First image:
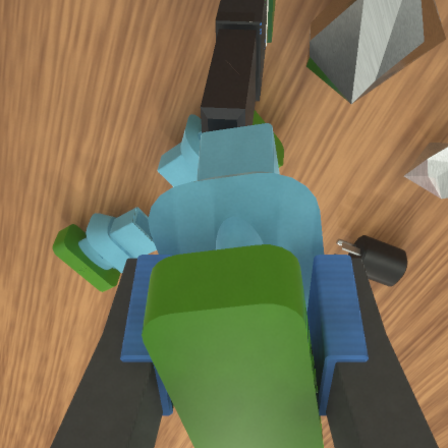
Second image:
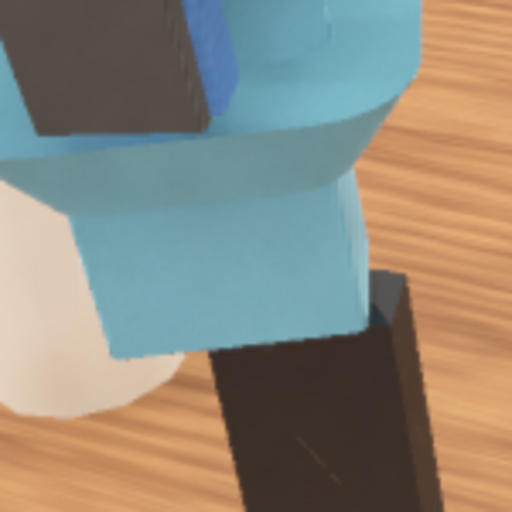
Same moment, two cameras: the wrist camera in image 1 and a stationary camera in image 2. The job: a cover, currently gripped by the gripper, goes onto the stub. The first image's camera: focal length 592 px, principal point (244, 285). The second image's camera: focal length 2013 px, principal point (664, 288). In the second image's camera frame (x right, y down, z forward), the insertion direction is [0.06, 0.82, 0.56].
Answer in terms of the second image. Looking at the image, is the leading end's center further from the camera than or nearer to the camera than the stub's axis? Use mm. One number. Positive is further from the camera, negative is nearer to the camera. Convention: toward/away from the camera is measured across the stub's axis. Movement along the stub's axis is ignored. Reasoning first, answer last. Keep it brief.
The second image: leading end at (243, 300), stub at (303, 287)
The first image: leading end at (245, 176), stub at (223, 152)
Let g be the gap along the axis, d the offset away from the second image's camera, and s the offset to the right in the second image
s ≈ -7.4 mm
In the second image it looks -0.2 mm out along the axis: 0.84 g + 0.54 d + 0.01 s = -0.2
In the first image it looks 7.0 mm across the axis (right is positive): -0.87 d - 0.49 s = 7.0
Solving: g = 2.3 mm, d = -3.9 mm
Answer: -3.9
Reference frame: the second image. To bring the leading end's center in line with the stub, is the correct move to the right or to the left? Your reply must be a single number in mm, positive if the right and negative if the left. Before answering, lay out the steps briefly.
Leading end at (243, 300), stub at (303, 287)
Gap along the axis ≈ 2.3 mm
Pushed straight on, it lands at (247, 315)
Its miss has a component of 60.5 px to the left
Scale that way ≈ 8.13 px/mm
Offset = 60.5 / 8.13 = 7.4 mm
Answer: 7.4
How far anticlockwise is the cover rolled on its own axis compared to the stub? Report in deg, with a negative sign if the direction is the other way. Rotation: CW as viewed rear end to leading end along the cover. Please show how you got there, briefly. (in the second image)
Across its leading end, its midline runs from (118, 314) to (368, 285)
Matched to the stub, that would run from (122, 301) to (366, 298)
So it's rolled about 9° anticlockwise
Answer: 9
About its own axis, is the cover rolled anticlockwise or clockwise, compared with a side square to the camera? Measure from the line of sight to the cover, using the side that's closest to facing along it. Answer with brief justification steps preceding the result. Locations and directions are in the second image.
Across its leading end, its midline runs from (118, 314) to (368, 285)
Square to the camera, that would run from (118, 331) to (366, 270)
So it's rolled about 12° clockwise
Answer: Clockwise
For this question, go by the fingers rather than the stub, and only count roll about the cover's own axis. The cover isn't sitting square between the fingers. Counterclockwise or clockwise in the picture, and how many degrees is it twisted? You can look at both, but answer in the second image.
Counterclockwise, 9°
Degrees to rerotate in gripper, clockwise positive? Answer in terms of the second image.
+9°
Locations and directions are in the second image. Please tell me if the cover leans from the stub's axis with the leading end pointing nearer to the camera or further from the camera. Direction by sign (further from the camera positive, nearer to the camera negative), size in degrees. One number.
4
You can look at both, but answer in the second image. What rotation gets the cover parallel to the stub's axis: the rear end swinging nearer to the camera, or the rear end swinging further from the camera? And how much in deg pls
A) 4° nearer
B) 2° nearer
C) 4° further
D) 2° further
C
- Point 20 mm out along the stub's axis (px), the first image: (215, 200)
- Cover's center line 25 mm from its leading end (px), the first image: (245, 239)
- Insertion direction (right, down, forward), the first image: [0.08, -0.73, 0.68]
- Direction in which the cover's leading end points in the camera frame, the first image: [0.00, -0.74, 0.68]
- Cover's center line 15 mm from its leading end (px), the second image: (218, 202)
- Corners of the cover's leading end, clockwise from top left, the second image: (126, 269), (369, 241), (367, 332), (109, 363)
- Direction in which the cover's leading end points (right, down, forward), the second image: [0.07, 0.78, 0.62]
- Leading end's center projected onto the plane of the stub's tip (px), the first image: (246, 171)
